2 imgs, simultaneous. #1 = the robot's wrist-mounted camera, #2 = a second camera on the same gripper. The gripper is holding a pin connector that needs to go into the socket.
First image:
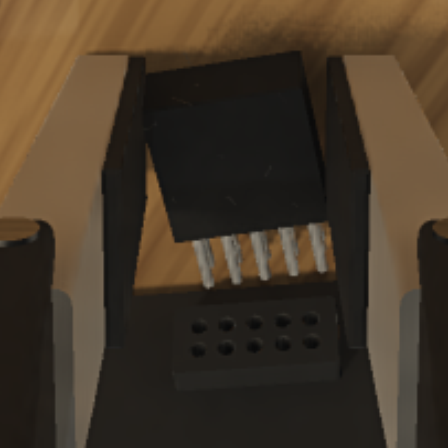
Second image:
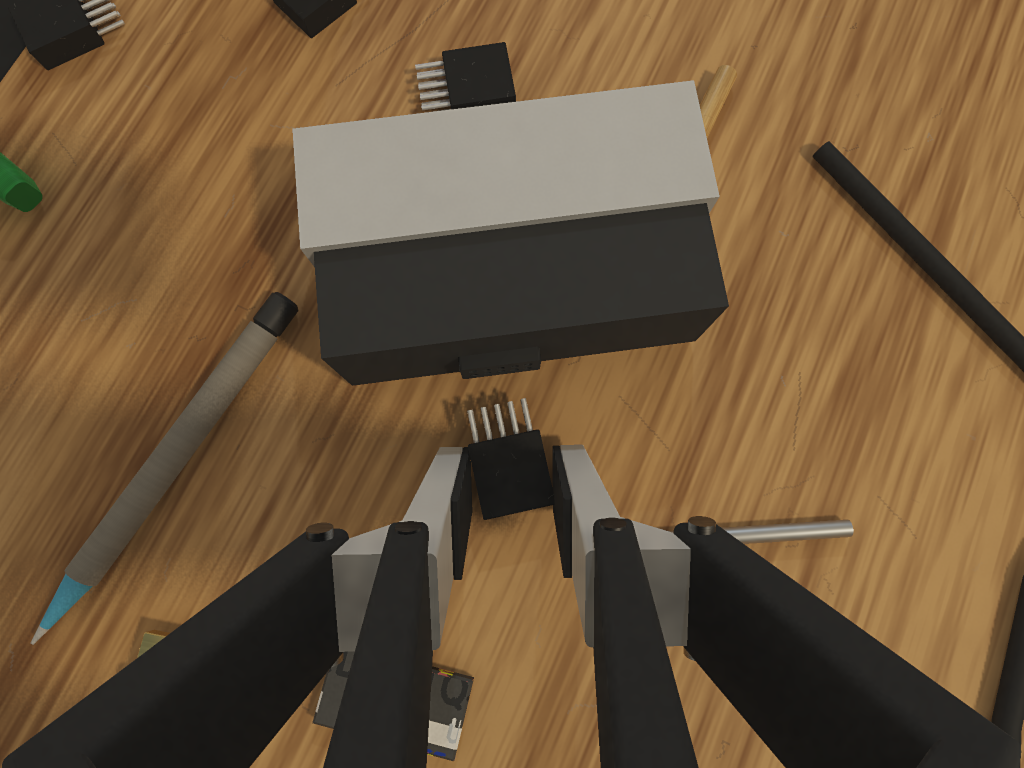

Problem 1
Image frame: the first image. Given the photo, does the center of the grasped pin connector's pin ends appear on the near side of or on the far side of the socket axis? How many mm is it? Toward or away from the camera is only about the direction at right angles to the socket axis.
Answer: far side, 3.2 mm

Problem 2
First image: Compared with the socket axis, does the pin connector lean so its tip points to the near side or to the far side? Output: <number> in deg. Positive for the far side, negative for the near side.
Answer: -9

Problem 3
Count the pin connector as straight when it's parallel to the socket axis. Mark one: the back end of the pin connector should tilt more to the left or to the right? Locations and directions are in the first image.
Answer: right

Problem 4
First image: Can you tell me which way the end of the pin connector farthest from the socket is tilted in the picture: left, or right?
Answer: Left
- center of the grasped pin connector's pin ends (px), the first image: (265, 266)
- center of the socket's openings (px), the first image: (254, 333)
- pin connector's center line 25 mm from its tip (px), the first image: (225, 99)
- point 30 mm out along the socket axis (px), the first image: (226, 160)
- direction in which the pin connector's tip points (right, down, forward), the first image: [0.19, 0.87, 0.44]
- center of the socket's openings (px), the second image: (500, 369)
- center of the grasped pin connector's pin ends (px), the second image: (496, 404)
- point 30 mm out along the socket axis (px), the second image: (516, 487)
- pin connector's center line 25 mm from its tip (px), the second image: (517, 500)
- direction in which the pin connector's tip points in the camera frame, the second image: [-0.21, -0.97, 0.07]
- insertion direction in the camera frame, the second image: [-0.13, -0.97, 0.22]
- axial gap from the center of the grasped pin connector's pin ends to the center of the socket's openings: 8.2 mm
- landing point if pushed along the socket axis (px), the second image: (492, 374)
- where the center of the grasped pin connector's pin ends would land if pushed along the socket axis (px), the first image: (272, 310)

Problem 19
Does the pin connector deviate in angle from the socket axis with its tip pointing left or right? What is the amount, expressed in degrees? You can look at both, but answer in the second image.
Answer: left, 5°
